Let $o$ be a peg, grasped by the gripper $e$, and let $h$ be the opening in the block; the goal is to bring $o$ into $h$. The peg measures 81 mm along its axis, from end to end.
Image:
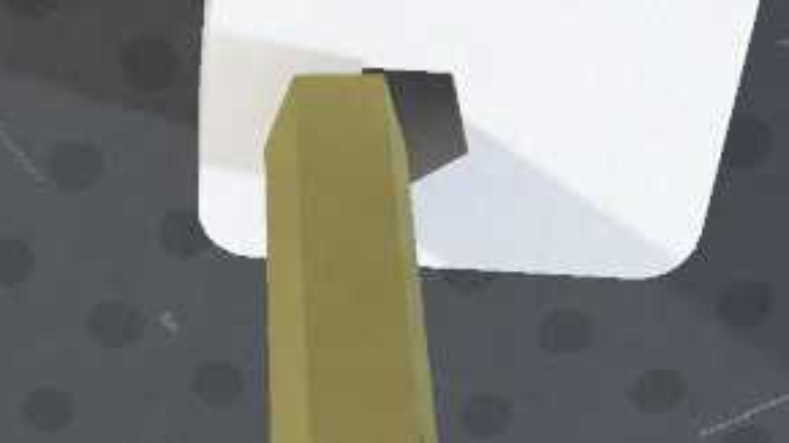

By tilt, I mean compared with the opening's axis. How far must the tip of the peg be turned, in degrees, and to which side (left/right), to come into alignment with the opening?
2 degrees, left
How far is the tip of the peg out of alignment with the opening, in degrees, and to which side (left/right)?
2 degrees, right
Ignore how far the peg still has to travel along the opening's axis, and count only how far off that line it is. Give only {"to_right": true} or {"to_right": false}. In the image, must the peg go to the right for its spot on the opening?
{"to_right": true}
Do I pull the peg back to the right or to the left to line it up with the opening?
right
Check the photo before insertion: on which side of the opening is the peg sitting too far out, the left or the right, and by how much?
The left, 7.6 mm
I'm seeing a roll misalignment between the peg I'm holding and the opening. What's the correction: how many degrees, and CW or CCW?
4° CW
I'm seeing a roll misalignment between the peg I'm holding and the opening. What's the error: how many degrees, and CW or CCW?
4° CCW
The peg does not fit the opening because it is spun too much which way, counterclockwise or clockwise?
counterclockwise
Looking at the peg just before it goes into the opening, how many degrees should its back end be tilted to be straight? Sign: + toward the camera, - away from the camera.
+8°
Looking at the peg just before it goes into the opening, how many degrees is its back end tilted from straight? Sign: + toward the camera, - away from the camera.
-8°
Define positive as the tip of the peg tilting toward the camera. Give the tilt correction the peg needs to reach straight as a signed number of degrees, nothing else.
-8
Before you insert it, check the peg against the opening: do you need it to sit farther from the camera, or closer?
Farther
